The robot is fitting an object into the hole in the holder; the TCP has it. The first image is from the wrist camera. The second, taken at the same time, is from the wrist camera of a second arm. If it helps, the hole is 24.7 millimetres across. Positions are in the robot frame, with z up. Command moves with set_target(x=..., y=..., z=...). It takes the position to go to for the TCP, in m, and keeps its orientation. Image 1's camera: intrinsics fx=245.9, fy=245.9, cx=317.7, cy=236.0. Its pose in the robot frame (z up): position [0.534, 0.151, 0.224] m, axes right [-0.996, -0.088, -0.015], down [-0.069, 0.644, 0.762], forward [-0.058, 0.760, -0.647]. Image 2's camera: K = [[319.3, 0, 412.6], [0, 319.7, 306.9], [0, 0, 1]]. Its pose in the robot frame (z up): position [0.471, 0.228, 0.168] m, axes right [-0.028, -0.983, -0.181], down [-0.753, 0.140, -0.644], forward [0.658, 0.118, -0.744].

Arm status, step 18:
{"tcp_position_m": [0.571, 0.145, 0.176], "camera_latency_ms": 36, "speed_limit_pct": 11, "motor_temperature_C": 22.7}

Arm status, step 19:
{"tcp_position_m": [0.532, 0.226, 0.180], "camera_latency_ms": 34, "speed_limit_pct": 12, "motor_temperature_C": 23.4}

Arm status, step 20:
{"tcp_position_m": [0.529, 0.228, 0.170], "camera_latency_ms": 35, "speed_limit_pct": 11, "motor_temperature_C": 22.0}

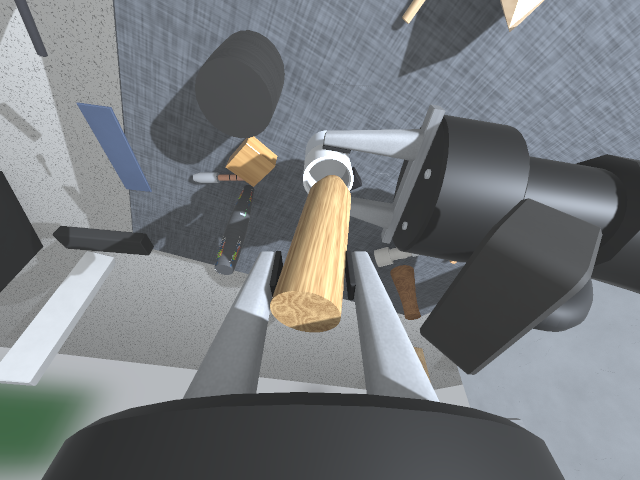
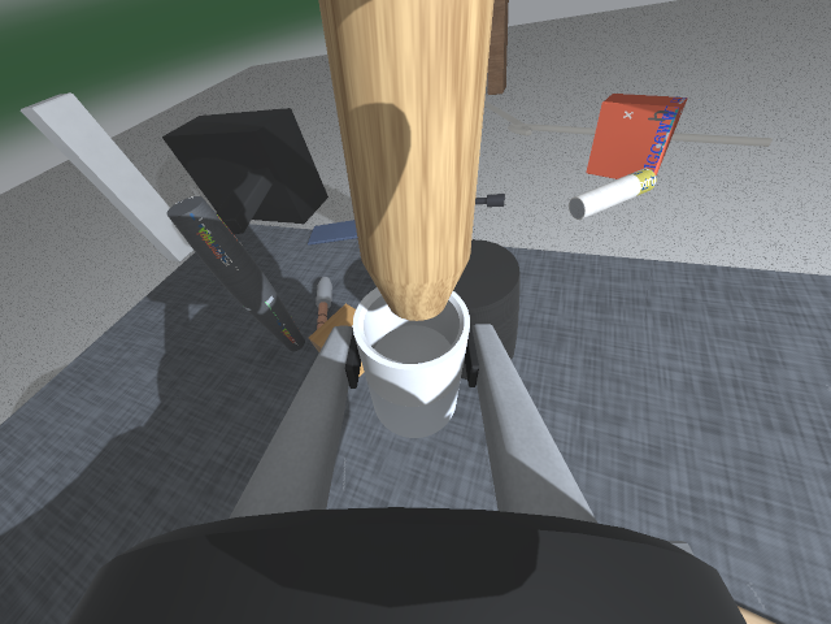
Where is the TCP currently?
[0.529, 0.228, 0.170]
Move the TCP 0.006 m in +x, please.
set_target(x=0.535, y=0.228, z=0.170)
